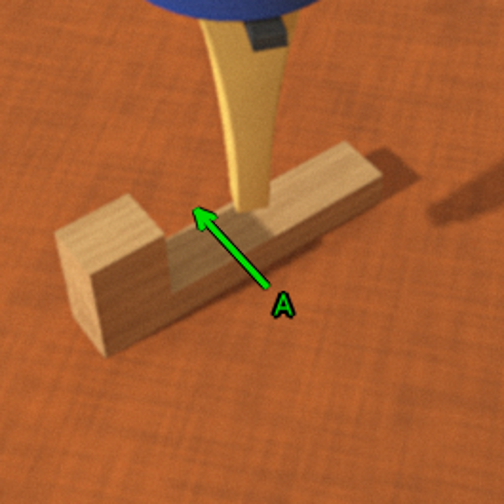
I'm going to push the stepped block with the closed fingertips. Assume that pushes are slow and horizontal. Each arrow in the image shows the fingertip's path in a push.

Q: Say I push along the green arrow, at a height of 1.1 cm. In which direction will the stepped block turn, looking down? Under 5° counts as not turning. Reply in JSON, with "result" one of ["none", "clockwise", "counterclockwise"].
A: {"result": "counterclockwise"}
